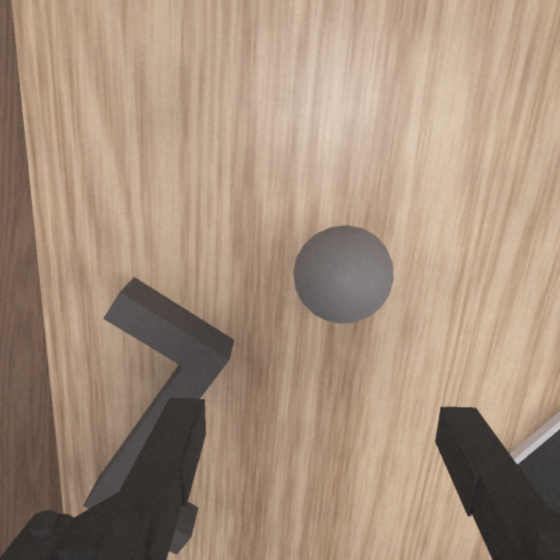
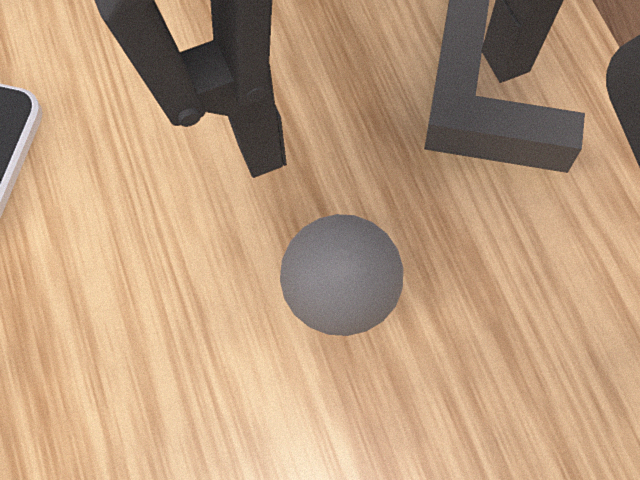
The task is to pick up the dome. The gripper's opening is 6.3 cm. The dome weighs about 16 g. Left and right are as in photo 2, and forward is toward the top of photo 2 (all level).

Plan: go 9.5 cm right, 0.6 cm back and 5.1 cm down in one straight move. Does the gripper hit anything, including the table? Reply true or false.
false
